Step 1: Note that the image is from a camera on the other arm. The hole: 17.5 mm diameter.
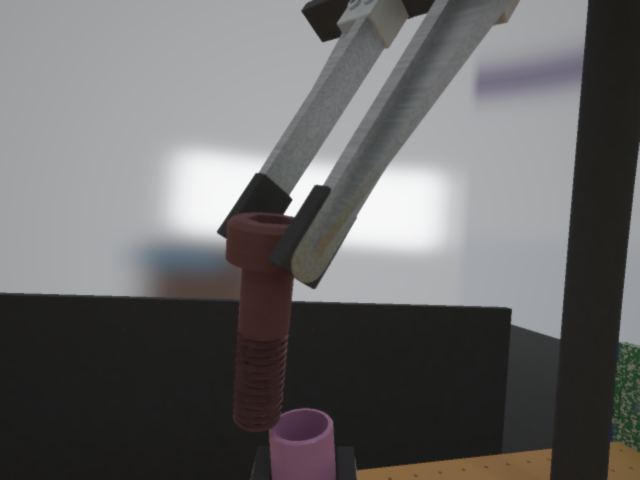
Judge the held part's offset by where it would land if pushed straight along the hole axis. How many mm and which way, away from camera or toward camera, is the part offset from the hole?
5.5 mm away from the camera.
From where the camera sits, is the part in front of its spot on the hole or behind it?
behind
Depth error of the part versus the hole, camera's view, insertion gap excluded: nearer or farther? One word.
farther
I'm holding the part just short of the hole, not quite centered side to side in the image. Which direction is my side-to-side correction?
Rightward.
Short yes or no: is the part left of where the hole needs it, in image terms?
Yes
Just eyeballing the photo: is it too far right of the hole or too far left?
It's too far left.
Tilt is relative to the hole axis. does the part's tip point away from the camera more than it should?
yes
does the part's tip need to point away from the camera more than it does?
no
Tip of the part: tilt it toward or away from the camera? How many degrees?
Toward, 13°
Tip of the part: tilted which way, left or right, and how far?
8° to the left
